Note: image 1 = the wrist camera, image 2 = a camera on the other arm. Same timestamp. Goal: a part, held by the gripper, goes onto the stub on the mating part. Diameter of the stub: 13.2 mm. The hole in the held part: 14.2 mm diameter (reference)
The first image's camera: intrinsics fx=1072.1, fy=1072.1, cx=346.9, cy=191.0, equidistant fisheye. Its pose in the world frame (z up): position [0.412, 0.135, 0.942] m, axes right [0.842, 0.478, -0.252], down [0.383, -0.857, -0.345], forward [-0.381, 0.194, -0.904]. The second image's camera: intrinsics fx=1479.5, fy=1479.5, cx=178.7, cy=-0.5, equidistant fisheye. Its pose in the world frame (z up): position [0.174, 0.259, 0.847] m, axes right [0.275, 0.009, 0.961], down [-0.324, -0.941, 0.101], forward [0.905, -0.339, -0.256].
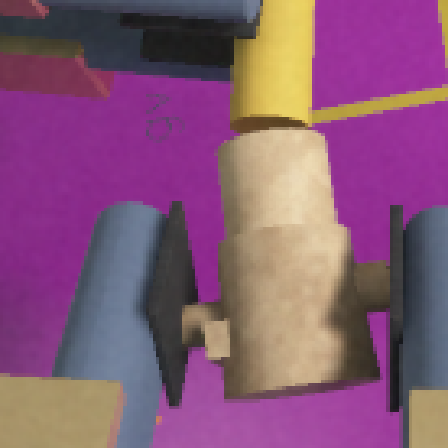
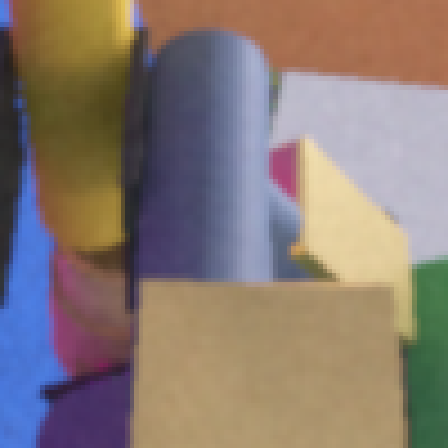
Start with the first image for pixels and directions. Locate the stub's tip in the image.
(269, 127)
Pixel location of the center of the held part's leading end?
(270, 145)
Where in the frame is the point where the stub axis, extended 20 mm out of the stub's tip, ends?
(265, 248)
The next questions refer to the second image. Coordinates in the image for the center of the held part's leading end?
(117, 220)
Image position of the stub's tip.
(89, 206)
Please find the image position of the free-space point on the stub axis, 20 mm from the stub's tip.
(97, 289)
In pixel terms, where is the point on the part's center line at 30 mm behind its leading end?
(127, 306)
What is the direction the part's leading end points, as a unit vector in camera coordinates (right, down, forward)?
[-0.01, -0.55, -0.83]
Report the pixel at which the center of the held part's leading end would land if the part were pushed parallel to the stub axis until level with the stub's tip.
(116, 203)
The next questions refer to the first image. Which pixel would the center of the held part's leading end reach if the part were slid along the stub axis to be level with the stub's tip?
(271, 121)
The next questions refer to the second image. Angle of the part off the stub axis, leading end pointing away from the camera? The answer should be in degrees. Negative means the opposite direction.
-9
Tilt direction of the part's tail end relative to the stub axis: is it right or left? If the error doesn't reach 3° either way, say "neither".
neither
